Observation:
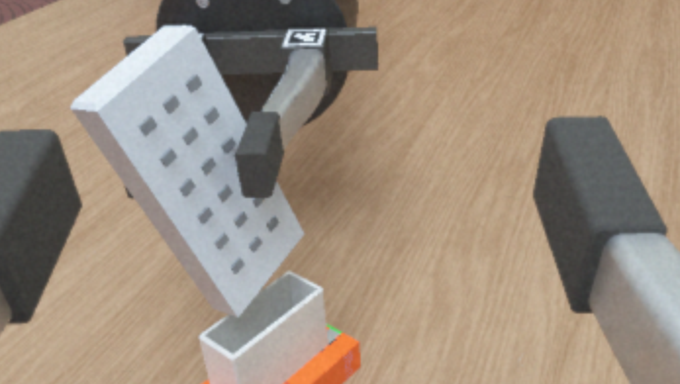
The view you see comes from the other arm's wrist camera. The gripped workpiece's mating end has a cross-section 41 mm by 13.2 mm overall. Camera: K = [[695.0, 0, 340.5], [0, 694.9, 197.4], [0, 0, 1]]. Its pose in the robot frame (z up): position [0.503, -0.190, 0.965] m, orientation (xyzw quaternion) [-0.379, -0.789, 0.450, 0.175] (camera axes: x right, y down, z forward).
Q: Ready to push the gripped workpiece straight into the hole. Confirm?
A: No. Tilt the gripped workpiece's top 17° right and 4° away from the camera, pivoting on its bottom. Roll it 5° clockwise, as seen from its top. Move the gripped workpiece 1.7 mm left and 5.1 mm toward the camera. Then guide it straight in.

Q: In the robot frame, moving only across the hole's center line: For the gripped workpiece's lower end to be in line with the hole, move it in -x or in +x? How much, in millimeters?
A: 4.4 mm +x

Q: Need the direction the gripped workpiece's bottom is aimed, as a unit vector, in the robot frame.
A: [-0.27, 0.13, -0.95]

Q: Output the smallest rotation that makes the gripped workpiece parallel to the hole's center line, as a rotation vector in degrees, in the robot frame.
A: [-8, -16, 0]

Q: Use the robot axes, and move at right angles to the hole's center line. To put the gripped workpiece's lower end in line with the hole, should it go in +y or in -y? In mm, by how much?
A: 2.9 mm +y

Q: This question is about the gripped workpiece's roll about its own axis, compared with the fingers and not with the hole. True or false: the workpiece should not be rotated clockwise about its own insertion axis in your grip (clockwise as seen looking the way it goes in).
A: True
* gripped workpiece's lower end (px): (261, 272)
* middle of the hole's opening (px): (262, 311)
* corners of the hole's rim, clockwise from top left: (203, 335), (288, 273), (318, 288), (233, 354)
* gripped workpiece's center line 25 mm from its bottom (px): (231, 224)
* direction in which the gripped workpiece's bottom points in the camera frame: [0.34, 0.73, 0.60]
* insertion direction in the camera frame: [0.06, 0.84, 0.53]
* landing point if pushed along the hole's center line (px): (265, 301)
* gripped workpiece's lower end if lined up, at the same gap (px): (258, 282)
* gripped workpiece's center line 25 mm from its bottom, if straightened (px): (252, 216)
